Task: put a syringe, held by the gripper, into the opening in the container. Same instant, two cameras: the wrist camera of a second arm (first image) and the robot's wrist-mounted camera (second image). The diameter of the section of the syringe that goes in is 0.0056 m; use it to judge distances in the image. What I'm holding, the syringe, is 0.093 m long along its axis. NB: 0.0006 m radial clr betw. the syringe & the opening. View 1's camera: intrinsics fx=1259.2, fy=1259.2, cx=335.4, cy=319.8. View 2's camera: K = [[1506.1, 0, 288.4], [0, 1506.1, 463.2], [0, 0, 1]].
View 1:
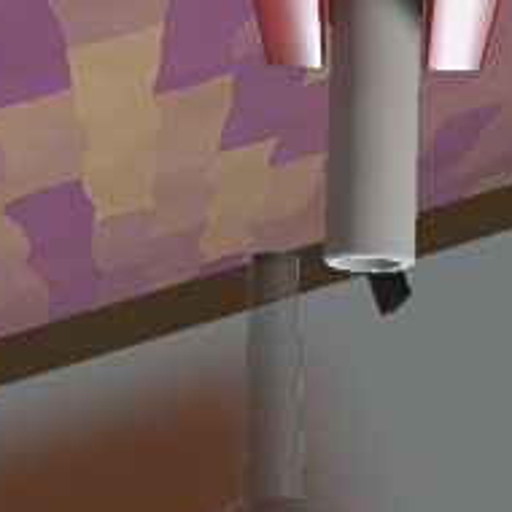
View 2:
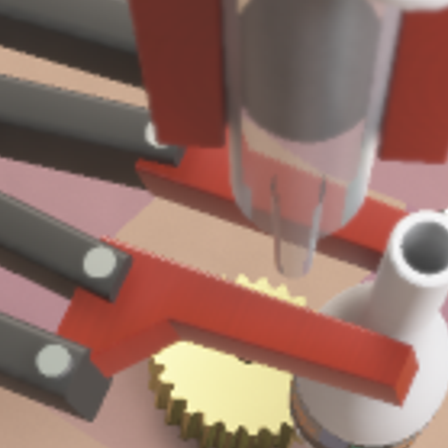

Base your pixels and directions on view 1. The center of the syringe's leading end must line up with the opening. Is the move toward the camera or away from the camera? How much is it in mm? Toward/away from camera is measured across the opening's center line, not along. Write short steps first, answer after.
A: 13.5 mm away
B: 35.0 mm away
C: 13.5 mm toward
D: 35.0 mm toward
View 1: leading end at [274, 257], opening at [369, 264]
View 2: leading end at [293, 260], opening at [428, 247]
Let g be the gap along the axis, d the offset away from view 1's camera, and s the offset to the right in view 1
s ≈ -9.2 mm
In view 1 it looks -0.4 mm out along the axis: 0.98 g + 0.18 d + 0.01 s = -0.4
In view 2 it looks -13.6 mm across the axis (right is positive): 1.0 d + 0.01 s = -13.6
Solving: g = 2.2 mm, d = -13.5 mm
Answer: A
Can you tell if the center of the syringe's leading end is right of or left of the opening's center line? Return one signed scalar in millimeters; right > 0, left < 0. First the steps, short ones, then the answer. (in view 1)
Leading end at [274, 257], opening at [369, 264]
Gap along the axis ≈ 2.2 mm
Pushed straight in, it lands at [275, 234]
Its miss has a component of 94.5 px left
Scale that way ≈ 10.26 px/mm
Offset = 94.5 / 10.26 = 9.2 mm
Answer: -9.2
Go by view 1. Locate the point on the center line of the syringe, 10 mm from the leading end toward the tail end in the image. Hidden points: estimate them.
[273, 365]
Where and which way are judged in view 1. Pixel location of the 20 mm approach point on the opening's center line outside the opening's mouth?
[364, 459]
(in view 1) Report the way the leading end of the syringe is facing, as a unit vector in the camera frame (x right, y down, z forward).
[0.00, -0.98, 0.18]
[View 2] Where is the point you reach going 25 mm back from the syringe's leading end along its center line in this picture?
[299, 174]
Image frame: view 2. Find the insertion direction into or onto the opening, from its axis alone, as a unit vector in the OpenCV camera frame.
[-0.05, 0.17, 0.98]
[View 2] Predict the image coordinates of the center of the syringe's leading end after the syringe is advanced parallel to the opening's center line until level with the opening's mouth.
[292, 266]
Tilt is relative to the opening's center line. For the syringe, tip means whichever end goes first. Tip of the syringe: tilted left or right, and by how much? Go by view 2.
Right by 2°
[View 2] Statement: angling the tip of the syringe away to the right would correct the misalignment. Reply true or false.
false
